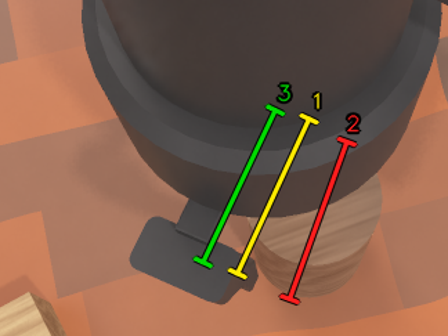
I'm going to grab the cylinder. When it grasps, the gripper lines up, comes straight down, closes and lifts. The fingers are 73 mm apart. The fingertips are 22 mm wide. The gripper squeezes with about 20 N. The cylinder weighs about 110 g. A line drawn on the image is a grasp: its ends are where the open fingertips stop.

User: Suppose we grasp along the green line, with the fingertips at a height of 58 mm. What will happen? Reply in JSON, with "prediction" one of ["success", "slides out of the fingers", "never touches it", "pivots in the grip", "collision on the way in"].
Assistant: {"prediction": "slides out of the fingers"}
